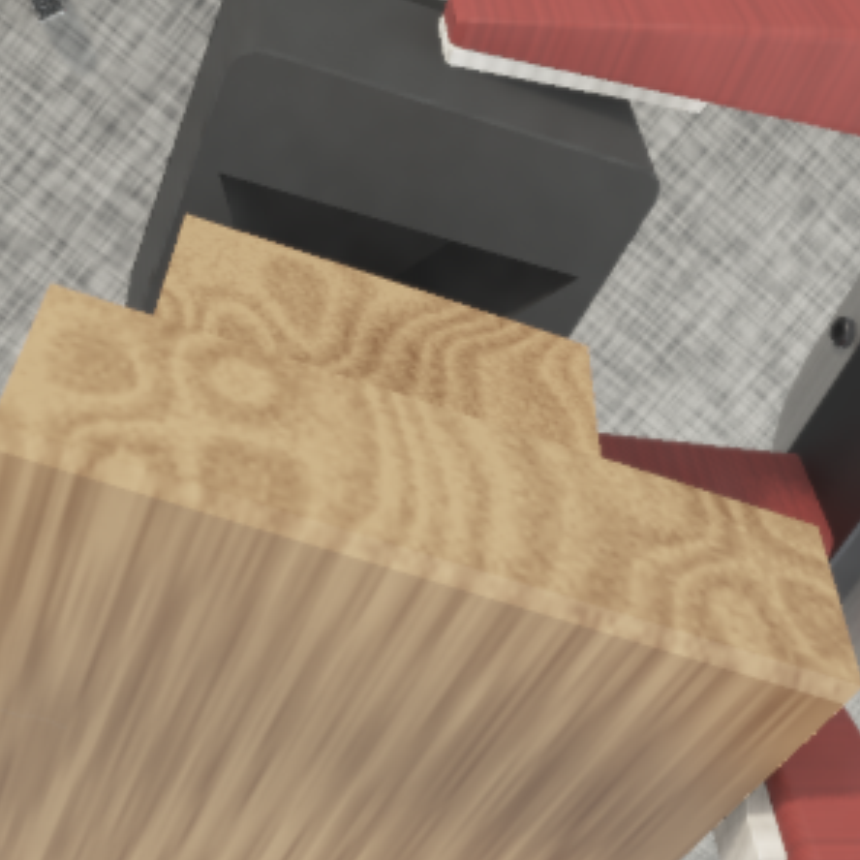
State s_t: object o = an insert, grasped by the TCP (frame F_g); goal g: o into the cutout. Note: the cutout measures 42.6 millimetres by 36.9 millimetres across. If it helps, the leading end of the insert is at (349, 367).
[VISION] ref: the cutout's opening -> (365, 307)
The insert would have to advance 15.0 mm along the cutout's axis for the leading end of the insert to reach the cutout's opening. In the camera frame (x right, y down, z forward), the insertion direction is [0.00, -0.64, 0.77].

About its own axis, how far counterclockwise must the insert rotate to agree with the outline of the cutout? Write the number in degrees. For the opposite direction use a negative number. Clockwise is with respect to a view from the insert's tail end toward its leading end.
-1
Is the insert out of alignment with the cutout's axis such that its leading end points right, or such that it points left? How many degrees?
Right, 5 degrees
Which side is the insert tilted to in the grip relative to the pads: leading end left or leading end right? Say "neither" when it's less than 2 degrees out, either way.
Right
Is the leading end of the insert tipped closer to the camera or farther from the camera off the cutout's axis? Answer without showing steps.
Farther
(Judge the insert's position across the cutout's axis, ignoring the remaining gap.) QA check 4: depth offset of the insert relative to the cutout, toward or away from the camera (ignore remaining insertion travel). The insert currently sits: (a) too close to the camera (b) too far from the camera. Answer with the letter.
a
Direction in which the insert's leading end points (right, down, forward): [0.10, -0.61, 0.79]
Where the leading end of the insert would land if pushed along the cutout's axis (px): (347, 277)
